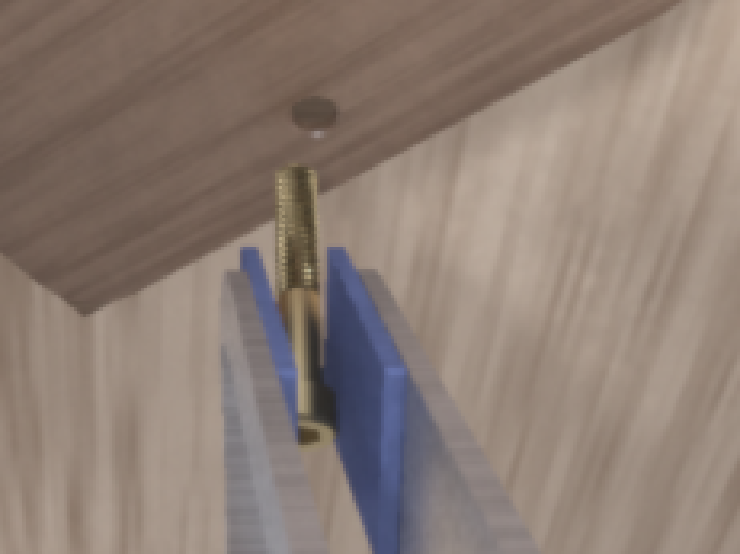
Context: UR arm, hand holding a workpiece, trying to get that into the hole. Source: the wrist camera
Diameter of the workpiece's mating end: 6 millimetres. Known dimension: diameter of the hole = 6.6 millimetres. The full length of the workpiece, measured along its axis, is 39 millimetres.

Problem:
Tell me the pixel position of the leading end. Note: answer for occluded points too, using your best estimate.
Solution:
[296, 175]
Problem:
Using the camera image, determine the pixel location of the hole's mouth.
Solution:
[314, 117]
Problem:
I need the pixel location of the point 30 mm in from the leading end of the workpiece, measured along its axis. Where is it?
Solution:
[299, 366]
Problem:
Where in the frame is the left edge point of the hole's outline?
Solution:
[290, 118]
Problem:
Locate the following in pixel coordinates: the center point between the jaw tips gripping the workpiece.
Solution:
[290, 328]
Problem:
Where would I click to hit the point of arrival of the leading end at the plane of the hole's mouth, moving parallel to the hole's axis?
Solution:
[294, 143]
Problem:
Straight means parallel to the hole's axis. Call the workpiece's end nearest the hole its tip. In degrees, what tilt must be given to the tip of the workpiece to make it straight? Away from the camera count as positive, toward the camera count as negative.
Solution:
+10.1°
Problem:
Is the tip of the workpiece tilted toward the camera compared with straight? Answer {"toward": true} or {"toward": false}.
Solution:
{"toward": true}
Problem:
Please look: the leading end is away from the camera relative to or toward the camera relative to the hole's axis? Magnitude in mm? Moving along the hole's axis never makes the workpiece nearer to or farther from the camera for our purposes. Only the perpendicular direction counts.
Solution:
Away, 4.9 mm
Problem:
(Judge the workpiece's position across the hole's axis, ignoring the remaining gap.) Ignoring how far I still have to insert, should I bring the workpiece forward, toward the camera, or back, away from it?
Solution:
I should bring it forward.
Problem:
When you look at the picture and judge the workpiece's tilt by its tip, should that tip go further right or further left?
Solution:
The tip should go further left.
